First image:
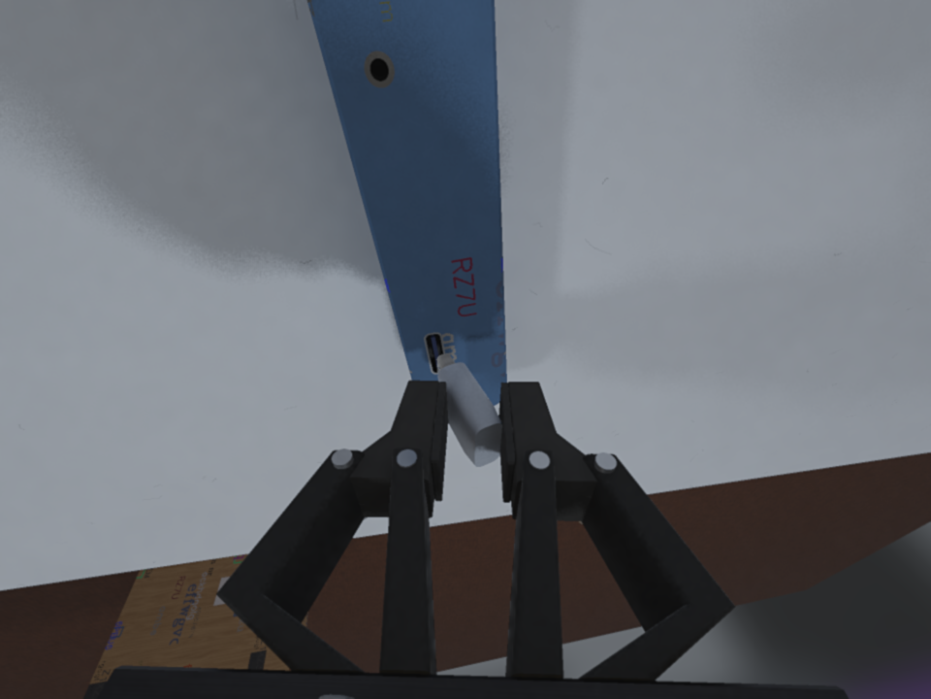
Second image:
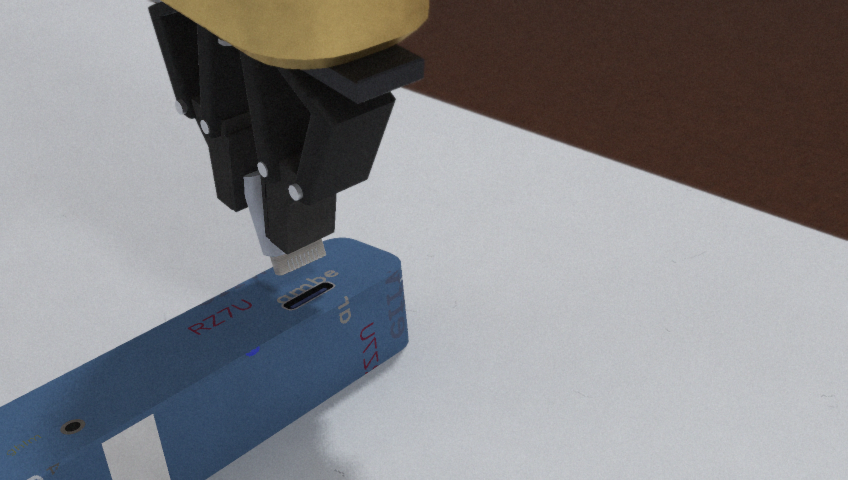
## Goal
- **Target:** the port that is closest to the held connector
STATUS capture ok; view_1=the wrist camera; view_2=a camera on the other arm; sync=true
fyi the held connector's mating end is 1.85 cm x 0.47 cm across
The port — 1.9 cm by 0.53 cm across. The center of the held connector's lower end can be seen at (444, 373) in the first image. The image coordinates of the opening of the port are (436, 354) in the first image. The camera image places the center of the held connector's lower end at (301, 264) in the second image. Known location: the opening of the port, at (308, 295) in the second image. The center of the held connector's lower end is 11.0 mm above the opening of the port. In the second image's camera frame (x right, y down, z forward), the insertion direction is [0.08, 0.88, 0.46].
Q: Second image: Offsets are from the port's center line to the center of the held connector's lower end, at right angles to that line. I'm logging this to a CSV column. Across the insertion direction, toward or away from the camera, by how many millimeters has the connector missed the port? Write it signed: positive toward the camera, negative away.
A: -1.2

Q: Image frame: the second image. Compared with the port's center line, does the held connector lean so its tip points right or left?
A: right

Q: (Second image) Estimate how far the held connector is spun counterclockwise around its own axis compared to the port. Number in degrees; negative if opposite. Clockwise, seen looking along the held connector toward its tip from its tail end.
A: -5.4

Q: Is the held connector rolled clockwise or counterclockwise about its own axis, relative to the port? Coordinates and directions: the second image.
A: clockwise

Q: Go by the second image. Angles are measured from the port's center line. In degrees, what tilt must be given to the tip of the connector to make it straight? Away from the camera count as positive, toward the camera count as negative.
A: +12.6°

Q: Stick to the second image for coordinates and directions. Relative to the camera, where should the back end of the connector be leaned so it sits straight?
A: Toward the camera

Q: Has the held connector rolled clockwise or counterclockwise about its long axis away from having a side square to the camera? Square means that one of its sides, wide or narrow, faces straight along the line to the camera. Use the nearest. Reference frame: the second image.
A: counterclockwise

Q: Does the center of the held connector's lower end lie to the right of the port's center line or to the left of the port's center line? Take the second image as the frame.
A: left

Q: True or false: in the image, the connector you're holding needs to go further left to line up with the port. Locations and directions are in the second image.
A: False
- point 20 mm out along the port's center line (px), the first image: (443, 393)
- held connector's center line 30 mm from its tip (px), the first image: (483, 438)
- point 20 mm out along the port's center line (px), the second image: (300, 241)
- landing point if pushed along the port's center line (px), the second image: (305, 294)
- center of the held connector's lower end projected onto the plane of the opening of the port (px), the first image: (440, 353)

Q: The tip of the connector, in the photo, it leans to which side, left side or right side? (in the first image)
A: left

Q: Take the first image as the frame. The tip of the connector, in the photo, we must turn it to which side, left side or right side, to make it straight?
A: right
